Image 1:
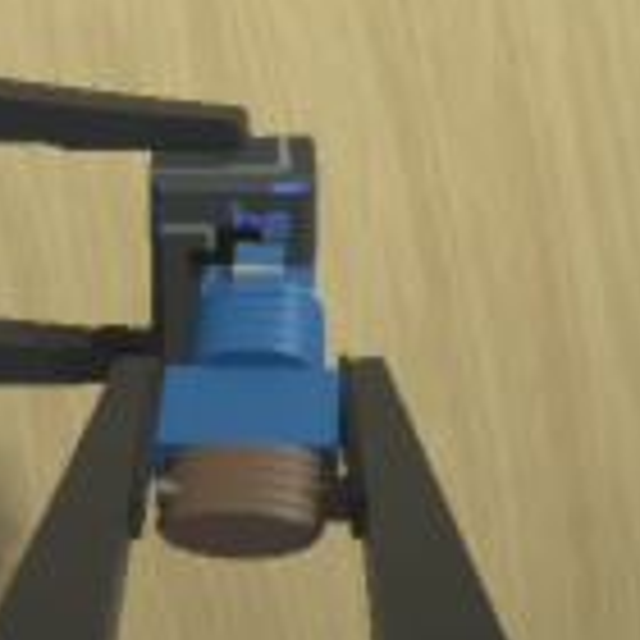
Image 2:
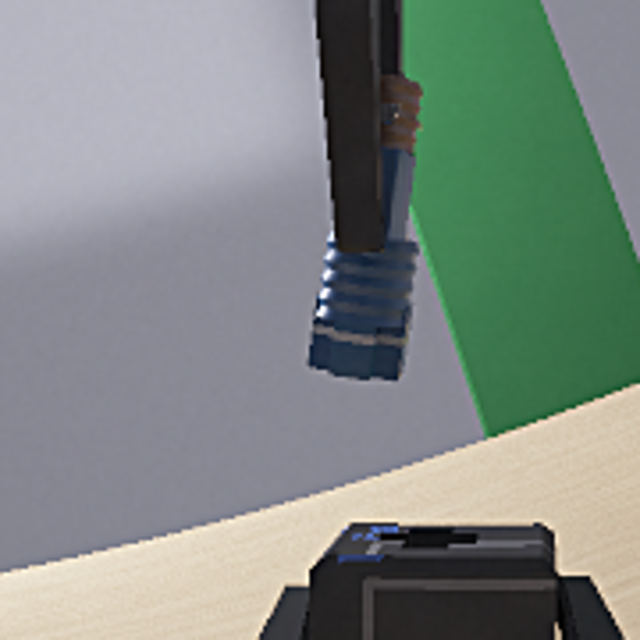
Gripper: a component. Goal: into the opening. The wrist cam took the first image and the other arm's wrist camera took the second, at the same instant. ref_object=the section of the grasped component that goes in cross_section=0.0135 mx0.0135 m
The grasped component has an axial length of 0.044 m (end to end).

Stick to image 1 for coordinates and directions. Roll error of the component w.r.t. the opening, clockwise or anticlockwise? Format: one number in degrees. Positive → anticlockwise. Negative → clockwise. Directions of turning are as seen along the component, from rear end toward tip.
0

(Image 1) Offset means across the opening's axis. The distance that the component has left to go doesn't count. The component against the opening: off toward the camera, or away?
toward the camera

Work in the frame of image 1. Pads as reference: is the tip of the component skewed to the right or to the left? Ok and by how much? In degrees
Right, 3°

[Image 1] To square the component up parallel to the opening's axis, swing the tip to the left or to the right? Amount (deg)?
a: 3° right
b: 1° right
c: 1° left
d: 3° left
d

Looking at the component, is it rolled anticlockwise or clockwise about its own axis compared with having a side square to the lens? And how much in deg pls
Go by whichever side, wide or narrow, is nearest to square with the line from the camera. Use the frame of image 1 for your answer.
Anticlockwise, 3°

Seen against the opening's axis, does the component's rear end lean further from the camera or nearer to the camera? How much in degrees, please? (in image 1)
Further, 9°

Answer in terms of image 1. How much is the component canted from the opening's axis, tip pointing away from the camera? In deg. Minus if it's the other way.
-9

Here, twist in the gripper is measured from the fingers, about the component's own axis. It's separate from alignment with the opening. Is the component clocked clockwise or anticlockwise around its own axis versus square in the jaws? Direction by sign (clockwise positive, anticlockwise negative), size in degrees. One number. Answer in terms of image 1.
0

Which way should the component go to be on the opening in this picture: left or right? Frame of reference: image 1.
left

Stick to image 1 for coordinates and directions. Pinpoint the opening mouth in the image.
[237, 269]

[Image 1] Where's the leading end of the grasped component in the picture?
[260, 283]

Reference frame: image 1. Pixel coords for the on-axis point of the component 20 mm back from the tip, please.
[252, 386]

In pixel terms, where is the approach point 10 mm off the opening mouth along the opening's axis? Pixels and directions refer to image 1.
[236, 302]

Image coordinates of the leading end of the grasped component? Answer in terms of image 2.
[355, 372]

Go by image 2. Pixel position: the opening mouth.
[428, 538]

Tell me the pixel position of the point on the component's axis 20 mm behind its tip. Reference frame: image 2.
[374, 240]

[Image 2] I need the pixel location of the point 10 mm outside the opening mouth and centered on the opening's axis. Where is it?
[428, 472]

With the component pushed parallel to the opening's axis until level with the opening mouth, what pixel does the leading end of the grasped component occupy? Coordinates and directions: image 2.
[355, 531]

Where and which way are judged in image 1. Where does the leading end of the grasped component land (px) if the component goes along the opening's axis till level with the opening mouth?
[259, 201]

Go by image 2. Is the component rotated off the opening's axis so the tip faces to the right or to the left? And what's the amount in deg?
Left, 8°

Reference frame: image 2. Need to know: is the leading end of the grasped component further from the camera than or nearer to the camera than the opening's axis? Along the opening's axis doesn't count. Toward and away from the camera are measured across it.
Further

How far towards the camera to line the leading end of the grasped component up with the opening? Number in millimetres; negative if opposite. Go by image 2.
5
